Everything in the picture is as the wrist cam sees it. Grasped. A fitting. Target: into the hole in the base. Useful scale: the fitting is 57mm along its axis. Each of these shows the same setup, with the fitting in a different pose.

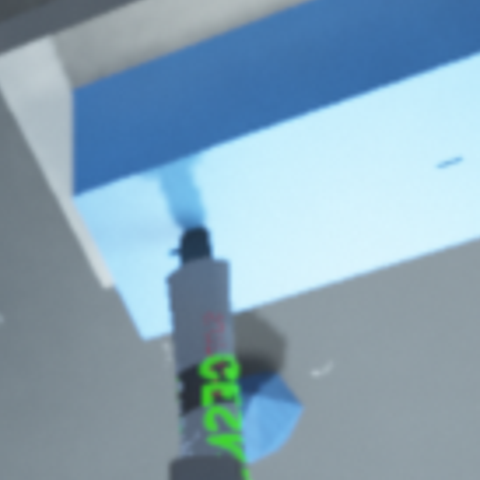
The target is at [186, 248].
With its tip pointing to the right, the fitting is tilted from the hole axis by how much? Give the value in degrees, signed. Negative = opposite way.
1
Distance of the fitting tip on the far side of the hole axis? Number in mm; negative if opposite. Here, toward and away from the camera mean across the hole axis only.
-3
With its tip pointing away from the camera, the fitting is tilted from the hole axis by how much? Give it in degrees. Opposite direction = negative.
4
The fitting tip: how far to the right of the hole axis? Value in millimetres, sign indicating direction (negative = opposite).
1

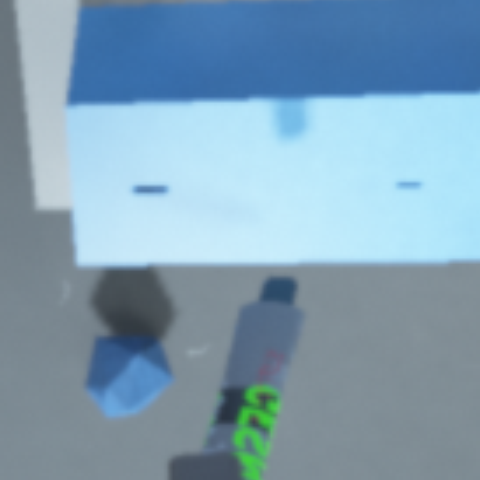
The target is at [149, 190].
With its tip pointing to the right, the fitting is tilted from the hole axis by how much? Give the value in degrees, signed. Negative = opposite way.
10
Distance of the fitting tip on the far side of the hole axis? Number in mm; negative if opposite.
5
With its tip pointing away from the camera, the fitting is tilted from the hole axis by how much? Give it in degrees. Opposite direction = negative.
11
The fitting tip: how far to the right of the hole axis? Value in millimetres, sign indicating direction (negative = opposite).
17

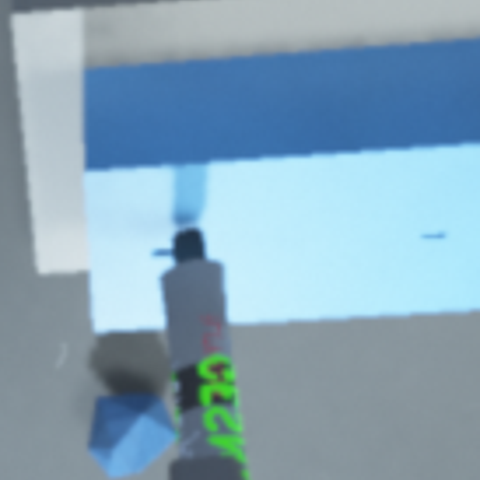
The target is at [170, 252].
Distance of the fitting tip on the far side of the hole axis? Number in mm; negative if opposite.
-4
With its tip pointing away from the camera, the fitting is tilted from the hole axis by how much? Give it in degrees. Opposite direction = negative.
3
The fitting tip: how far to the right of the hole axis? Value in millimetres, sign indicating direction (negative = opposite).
2

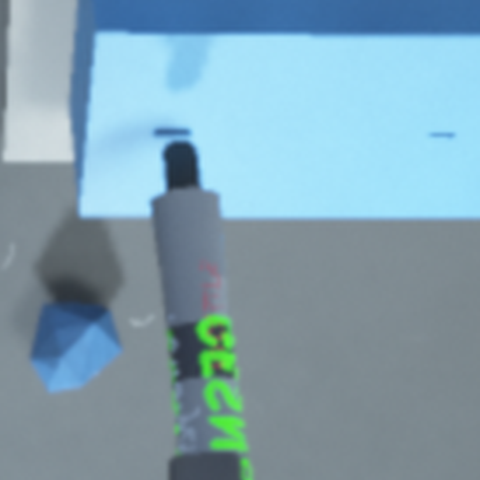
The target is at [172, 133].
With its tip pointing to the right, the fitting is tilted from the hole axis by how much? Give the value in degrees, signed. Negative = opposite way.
4
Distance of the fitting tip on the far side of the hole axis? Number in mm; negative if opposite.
-2
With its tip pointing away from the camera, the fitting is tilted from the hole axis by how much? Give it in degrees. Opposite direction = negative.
-11
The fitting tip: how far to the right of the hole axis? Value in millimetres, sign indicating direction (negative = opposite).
1

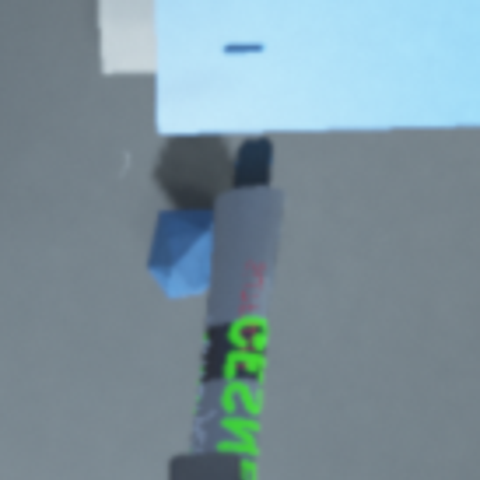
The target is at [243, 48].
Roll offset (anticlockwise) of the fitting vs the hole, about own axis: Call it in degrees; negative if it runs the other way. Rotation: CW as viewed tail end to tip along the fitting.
14
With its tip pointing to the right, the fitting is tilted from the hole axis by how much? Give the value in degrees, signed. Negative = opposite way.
6
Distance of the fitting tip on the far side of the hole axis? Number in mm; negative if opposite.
4
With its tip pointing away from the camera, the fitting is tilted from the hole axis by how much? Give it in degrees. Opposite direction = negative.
-6
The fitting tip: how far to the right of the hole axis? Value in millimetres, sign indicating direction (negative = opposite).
1

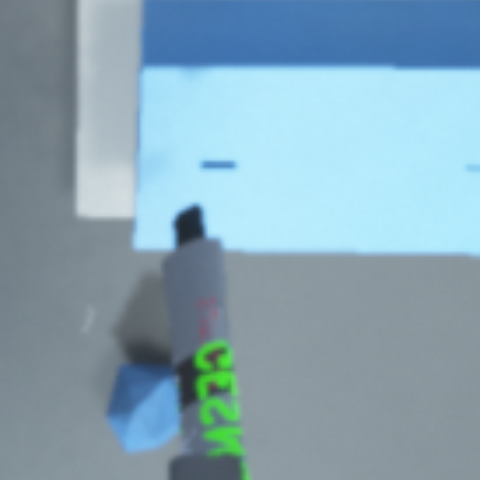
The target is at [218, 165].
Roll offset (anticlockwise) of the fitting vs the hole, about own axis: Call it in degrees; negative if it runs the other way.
32
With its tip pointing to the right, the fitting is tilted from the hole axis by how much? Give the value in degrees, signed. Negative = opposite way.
-1
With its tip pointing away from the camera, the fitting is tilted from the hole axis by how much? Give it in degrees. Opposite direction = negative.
-9
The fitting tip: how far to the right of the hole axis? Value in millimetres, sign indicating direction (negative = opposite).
-4

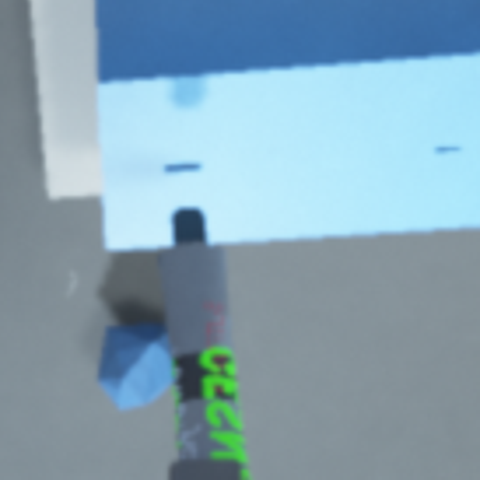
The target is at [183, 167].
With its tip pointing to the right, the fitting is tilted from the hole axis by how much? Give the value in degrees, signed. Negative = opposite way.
0
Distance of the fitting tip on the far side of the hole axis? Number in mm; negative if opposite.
0
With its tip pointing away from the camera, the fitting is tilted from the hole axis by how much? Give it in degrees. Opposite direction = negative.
0
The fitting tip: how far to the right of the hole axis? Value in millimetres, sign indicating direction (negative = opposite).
0

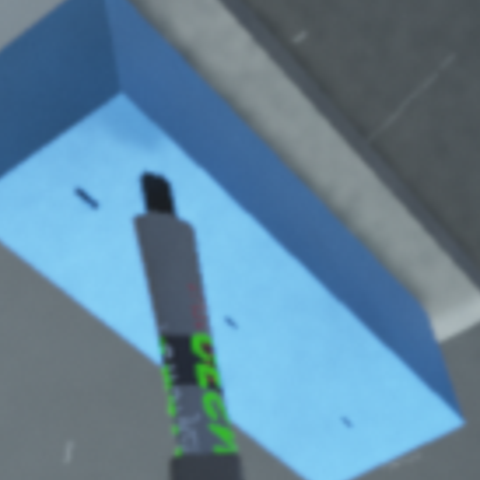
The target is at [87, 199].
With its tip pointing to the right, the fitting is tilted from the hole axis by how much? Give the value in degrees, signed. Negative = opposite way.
0
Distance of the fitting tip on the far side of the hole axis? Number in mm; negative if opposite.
-5
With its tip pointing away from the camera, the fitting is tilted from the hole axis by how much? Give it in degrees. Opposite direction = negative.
0
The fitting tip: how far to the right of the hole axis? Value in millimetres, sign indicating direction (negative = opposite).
8
